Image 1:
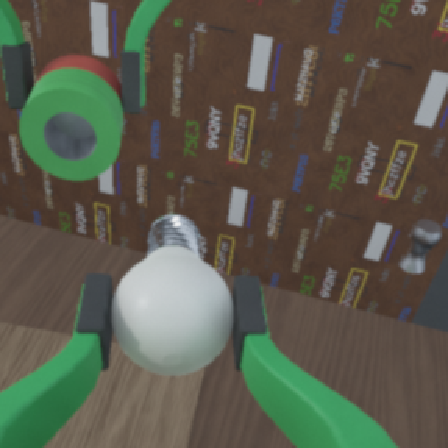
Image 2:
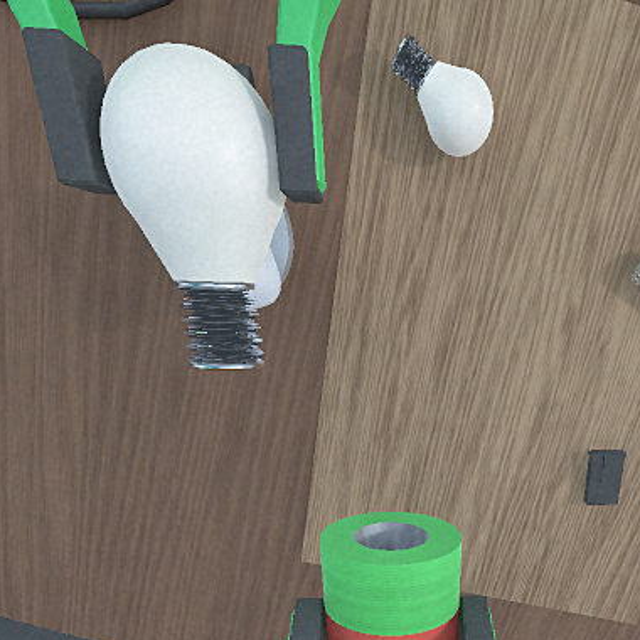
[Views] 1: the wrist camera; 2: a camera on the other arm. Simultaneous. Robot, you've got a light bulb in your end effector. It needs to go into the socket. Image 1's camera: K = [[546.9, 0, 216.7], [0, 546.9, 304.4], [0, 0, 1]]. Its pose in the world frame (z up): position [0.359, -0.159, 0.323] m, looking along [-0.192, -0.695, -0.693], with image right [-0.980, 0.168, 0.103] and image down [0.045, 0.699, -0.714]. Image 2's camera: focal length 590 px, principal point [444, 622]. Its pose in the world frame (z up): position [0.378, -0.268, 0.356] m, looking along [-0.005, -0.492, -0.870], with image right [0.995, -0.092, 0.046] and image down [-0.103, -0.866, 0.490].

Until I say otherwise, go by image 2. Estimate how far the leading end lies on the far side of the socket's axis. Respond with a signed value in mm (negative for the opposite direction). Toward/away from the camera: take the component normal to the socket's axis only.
16
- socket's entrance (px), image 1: [70, 137]
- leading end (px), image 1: [174, 234]
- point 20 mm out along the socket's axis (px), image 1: [59, 172]
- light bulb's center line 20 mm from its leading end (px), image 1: [173, 283]
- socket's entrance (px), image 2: [391, 535]
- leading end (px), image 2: [228, 366]
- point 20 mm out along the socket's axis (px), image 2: [389, 433]
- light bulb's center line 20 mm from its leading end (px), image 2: [210, 241]
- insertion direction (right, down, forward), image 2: [-0.03, 0.87, 0.50]
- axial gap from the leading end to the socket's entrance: 30 mm
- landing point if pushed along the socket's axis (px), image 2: [249, 514]
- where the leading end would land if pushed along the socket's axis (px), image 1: [174, 177]
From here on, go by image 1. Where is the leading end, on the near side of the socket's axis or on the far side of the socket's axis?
far side
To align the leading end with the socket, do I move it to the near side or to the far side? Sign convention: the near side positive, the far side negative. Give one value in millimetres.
7
